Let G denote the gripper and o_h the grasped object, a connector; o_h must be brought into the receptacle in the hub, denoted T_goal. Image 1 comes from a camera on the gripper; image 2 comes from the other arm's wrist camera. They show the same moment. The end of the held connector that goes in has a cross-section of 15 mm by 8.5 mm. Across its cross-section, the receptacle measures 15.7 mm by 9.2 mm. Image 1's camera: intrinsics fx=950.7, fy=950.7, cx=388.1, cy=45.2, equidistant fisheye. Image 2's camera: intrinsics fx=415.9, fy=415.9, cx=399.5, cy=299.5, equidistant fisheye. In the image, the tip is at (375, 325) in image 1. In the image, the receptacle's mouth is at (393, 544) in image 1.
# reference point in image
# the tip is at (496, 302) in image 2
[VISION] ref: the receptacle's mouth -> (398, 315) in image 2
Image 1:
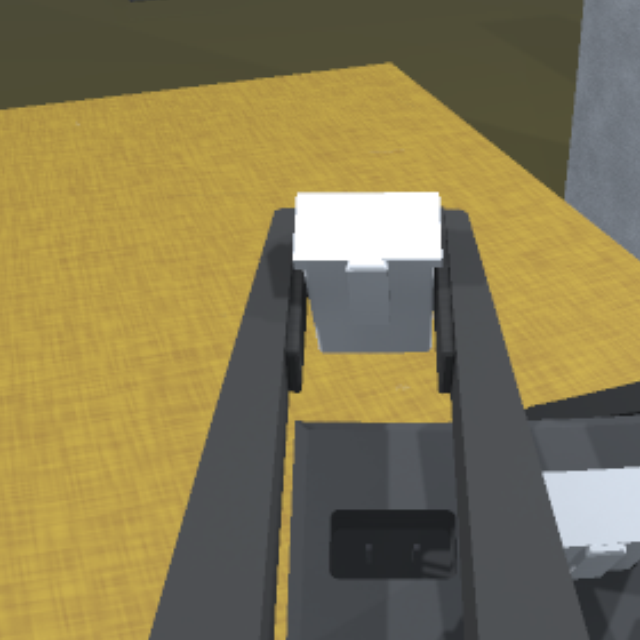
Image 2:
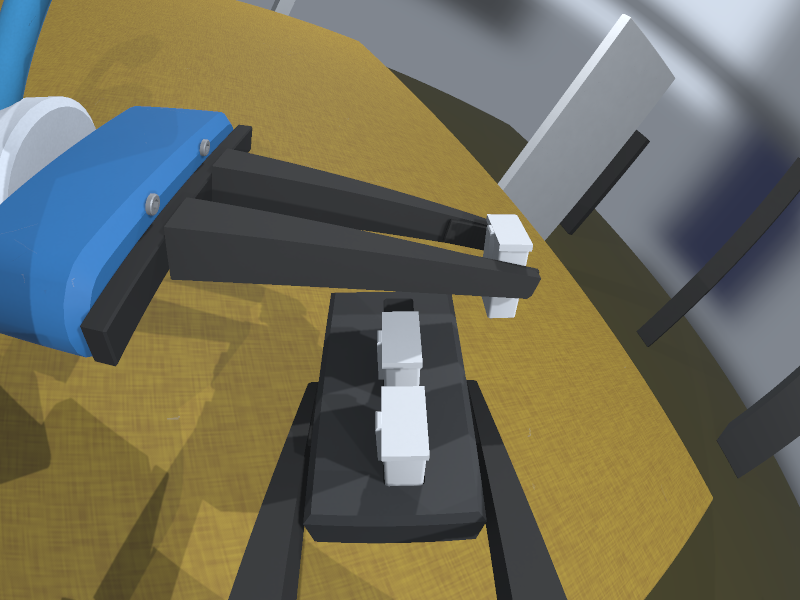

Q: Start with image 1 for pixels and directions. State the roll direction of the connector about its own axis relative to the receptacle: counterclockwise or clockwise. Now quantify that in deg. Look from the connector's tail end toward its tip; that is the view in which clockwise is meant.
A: Counterclockwise, 0.2 degrees
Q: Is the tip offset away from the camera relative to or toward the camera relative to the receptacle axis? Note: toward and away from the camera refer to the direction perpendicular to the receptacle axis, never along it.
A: Away
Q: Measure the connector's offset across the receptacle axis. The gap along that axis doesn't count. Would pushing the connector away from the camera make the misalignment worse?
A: Yes
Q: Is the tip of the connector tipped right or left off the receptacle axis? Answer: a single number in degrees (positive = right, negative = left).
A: +2.4
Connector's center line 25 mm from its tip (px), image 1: (367, 229)
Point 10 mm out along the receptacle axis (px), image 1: (395, 525)
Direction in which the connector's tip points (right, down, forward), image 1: [0.02, 0.68, 0.73]
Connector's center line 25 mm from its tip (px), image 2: (508, 231)
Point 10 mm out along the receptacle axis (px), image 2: (398, 290)
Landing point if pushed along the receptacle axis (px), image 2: (494, 308)
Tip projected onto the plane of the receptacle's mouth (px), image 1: (375, 334)
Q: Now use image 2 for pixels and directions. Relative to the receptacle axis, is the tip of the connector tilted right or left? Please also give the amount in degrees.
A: Right, 0.8 degrees
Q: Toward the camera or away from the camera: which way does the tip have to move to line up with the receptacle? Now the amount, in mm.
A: Toward, 7.9 mm
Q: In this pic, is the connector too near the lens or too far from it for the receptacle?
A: Too far
